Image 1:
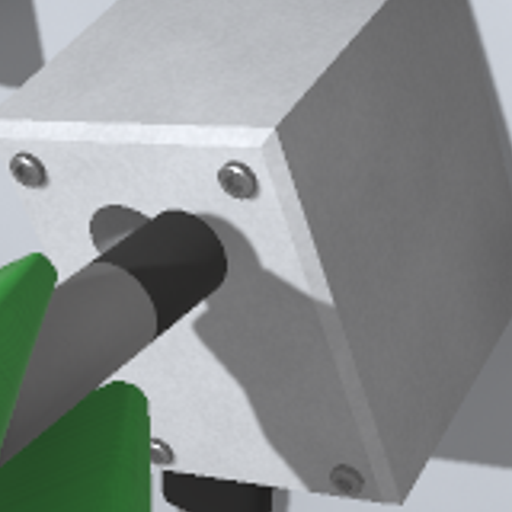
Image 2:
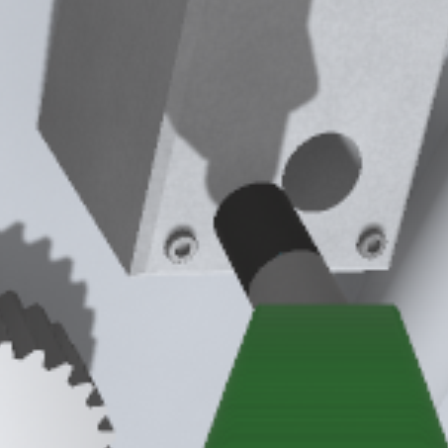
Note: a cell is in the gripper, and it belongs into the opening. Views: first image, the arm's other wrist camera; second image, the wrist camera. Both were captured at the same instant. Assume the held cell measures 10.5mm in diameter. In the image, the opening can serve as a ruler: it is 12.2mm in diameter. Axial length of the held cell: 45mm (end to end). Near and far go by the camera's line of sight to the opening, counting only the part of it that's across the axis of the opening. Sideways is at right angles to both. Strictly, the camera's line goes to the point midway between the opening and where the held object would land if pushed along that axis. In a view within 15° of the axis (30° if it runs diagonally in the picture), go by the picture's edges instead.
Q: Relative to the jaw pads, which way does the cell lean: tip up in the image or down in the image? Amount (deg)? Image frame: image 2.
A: up, 11°
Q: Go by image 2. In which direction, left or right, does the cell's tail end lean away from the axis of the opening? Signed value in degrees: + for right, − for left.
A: -8
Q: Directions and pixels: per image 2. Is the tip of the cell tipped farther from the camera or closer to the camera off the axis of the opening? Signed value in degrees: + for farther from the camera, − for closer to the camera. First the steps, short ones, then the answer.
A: Tip at (250, 212)
10 mm back along its center line: (277, 263)
If it were straight, that would be at (281, 250)
The difference has a component of 7.7 px farther from the camera
At about 6.21 px/mm, that's 7.7 / 6.21 = 1.2 mm
Its tail end leans asin(1.2 / 10) = 7° that way, so its tip points closer to the camera
Answer: -7
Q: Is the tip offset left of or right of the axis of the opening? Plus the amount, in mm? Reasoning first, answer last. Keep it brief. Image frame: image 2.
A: Tip at (250, 212), opening at (322, 172)
Gap along the axis ≈ 4.5 mm
Pushed straight in, it lands at (237, 196)
Its miss has a component of 79.1 px left
Scale that way ≈ 7.45 px/mm
Offset = 79.1 / 7.45 = 10.6 mm
Answer: left, 10.6 mm
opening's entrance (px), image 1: (134, 247)
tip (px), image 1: (188, 251)
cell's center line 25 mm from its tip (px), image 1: (46, 359)
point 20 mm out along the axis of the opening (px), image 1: (36, 355)
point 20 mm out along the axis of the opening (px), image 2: (391, 244)
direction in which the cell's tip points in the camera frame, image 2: [-0.38, -0.49, 0.78]
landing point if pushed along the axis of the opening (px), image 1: (208, 227)
